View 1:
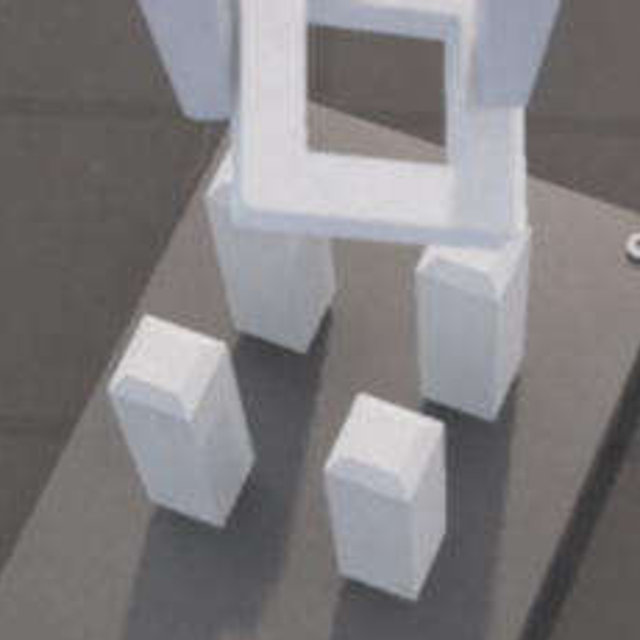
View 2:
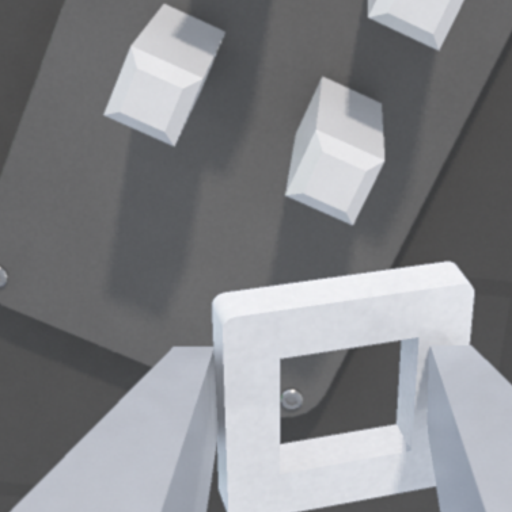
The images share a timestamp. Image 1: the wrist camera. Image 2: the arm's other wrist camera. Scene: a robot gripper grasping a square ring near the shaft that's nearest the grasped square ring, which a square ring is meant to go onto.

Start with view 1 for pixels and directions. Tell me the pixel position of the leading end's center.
(369, 105)
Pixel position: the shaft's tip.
(383, 440)
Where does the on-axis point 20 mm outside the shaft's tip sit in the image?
(376, 361)
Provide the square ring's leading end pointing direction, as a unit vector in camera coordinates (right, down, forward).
[-0.28, 0.15, 0.95]
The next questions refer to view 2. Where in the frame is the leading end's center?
(334, 380)
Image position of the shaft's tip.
(334, 182)
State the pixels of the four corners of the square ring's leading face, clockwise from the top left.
(211, 293), (457, 258), (441, 456), (218, 495)
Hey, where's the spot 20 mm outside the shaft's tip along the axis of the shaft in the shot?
(331, 228)
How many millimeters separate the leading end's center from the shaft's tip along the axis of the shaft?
66.0 mm
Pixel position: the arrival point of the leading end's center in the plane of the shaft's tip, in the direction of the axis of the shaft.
(343, 180)
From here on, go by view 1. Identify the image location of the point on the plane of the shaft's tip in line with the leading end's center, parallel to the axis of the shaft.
(393, 437)
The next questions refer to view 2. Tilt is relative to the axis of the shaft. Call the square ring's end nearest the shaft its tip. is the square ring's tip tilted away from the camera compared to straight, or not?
no
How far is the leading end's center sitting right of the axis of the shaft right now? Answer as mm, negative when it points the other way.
1.2
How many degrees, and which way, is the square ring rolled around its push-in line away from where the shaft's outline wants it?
25° counterclockwise.
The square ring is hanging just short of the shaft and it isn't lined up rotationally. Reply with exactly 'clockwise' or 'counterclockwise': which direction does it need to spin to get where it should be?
clockwise
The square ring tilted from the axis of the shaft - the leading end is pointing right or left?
Left
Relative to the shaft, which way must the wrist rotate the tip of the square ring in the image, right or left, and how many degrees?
Right, 19 degrees
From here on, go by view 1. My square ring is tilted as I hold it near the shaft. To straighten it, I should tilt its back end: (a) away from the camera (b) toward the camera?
a
